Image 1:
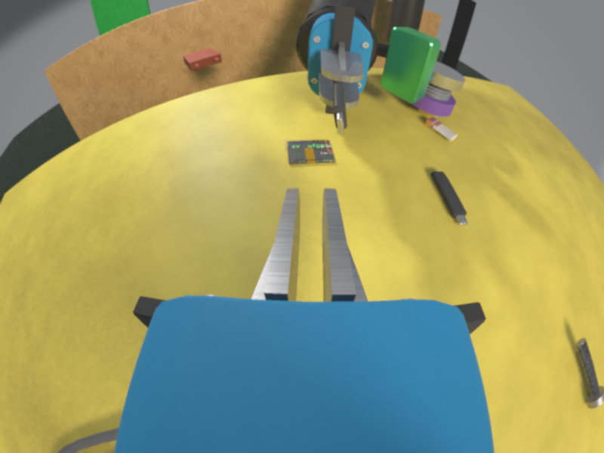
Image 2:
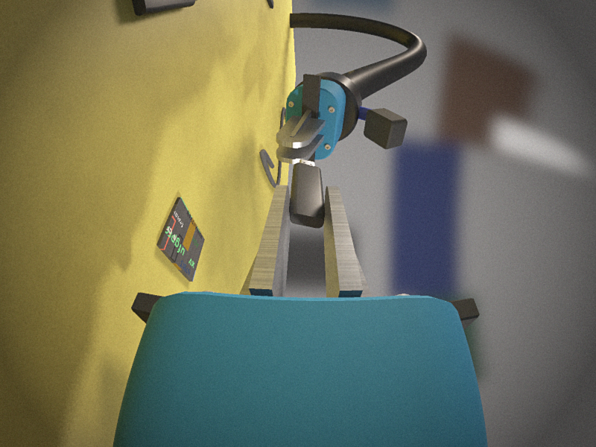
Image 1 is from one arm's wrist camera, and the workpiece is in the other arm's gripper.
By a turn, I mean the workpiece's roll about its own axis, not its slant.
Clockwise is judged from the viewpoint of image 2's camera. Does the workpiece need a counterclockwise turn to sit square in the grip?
Yes

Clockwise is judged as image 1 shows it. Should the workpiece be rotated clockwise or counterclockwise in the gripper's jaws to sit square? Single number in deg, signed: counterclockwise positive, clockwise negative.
-15

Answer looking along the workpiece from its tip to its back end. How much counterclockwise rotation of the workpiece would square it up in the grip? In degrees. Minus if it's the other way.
-15

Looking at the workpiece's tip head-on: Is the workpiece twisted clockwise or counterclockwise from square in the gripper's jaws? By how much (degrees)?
15° counterclockwise
